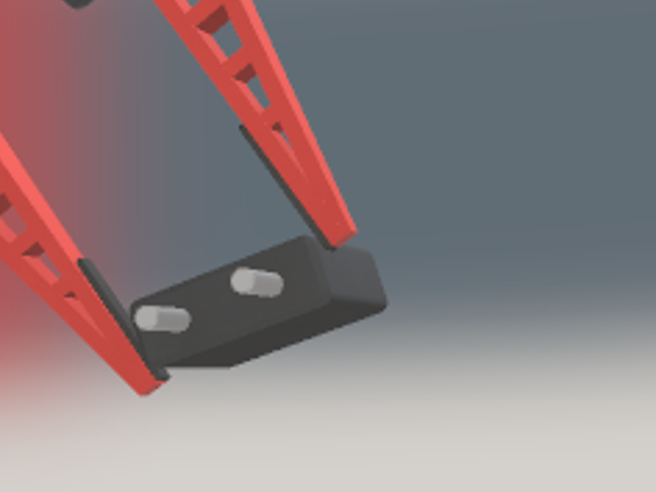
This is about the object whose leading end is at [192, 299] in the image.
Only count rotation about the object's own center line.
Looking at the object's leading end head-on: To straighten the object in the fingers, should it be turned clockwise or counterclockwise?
Counterclockwise
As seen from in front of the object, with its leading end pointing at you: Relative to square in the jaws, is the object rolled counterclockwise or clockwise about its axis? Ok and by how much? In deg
Clockwise, 17°
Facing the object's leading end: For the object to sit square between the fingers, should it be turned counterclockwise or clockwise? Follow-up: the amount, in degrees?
Counterclockwise, 17°
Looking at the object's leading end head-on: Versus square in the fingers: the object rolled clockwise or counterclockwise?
Clockwise
